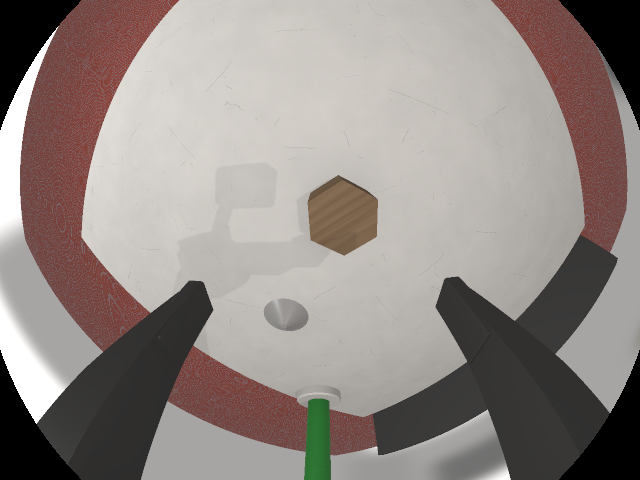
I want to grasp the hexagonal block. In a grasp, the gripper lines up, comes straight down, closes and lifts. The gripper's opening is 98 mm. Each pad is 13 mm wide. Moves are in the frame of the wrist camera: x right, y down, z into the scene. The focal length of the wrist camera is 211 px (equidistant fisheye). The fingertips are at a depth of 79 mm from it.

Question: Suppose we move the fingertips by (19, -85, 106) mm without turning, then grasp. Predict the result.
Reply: It slips out as the fingers close.

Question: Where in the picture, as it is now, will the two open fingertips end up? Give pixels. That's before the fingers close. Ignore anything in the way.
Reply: (289, 173) and (394, 173)

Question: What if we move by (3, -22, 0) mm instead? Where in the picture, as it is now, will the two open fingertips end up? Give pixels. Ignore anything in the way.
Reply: (212, 244) and (446, 240)

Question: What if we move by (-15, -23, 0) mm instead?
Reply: (179, 243) and (409, 239)

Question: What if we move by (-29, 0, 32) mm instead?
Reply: (195, 279) and (360, 282)

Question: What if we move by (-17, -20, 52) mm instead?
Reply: (224, 246) and (373, 244)

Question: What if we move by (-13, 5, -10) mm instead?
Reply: (174, 309) and (421, 314)

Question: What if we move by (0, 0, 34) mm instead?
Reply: (237, 282) and (408, 279)

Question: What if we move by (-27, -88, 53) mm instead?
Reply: (217, 153) and (354, 143)
